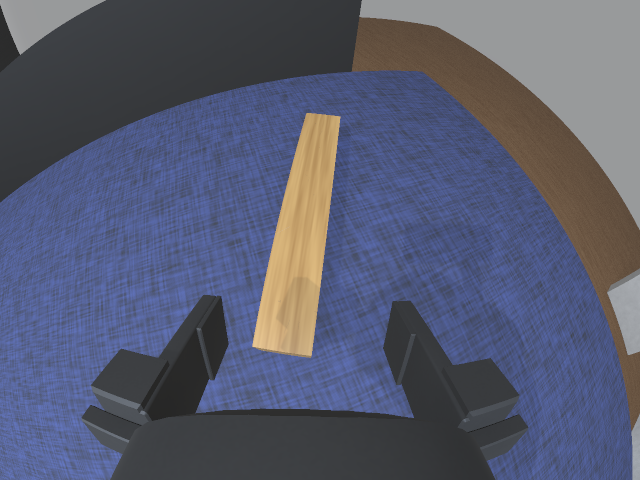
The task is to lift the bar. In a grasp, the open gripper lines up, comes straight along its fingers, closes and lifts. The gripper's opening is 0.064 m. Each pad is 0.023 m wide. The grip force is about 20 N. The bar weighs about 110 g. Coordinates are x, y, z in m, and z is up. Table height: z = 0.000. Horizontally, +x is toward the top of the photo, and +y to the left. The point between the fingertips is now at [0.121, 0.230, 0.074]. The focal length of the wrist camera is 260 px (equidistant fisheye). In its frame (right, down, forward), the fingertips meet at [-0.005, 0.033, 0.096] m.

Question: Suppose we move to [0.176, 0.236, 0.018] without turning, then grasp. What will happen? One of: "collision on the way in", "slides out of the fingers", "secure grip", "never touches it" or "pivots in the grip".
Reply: secure grip

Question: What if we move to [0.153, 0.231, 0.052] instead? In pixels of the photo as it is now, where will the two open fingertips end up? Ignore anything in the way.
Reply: [242, 266] and [367, 270]

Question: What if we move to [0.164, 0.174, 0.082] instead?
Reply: [365, 220] and [485, 227]
